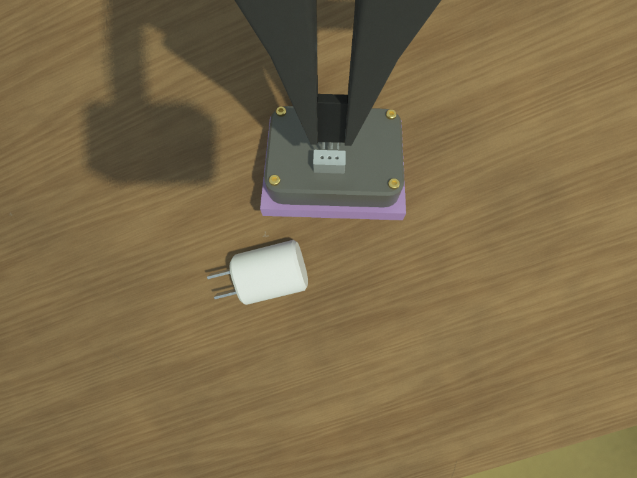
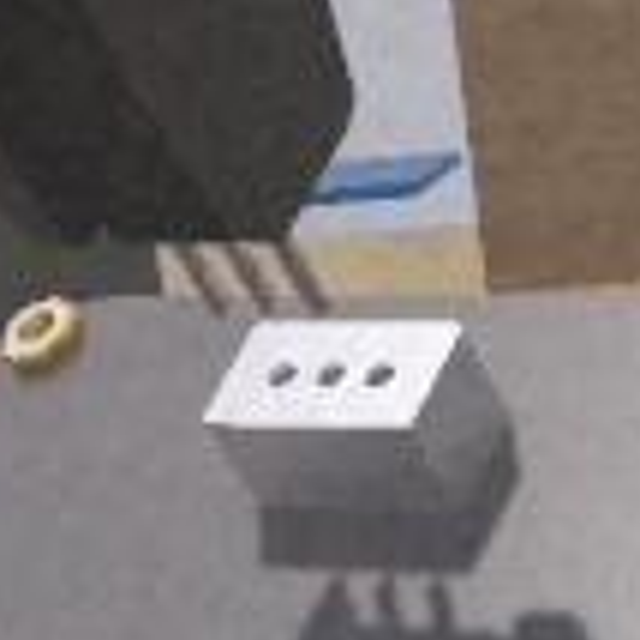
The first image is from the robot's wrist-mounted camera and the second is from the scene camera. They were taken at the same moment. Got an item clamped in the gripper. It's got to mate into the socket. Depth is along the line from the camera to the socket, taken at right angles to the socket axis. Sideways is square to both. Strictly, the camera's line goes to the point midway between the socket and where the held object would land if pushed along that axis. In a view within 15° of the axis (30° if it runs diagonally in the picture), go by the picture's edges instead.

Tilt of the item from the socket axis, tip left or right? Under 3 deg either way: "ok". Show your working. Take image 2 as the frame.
Tip at [271, 308]
10 mm back along its center line: [194, 182]
If it were straight, that would be at [194, 182]
The difference has a component of 0.1 px right
At about 17.84 px/mm, that's 0.1 / 17.84 = 0.0 mm
Its rear end leans asin(0.0 / 10) = 0° that way
So: ok
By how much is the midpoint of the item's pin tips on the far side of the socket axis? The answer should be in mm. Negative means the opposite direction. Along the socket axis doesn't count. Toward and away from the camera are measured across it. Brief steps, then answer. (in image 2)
Image 2: tip at [271, 308], socket at [330, 374]
Image 1: tip at [331, 148], socket at [329, 157]
Let g be the gap along the axis, d the offset away from image 2's camera, and s the offset to the right in image 2
s ≈ -0.9 mm
In image 2 it looks 5.0 mm out along the axis: 0.81 g + 0.59 d = 5.0
In image 1 it looks 4.1 mm out along the axis: 0.56 g - 0.57 d - 0.6 s = 4.1
Solving: g = 6.2 mm, d = -0.1 mm
So: -0.1
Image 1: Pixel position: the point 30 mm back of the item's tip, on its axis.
[332, 101]
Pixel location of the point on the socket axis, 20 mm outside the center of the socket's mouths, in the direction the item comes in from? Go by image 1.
[330, 130]
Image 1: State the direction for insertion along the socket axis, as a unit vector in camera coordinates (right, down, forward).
[0.00, 0.36, 0.93]
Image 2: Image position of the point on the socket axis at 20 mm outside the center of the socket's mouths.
[178, 124]
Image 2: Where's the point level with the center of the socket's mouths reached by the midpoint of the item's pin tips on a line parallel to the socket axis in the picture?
[317, 383]
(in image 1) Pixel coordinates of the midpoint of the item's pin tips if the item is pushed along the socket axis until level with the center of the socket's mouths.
[330, 156]
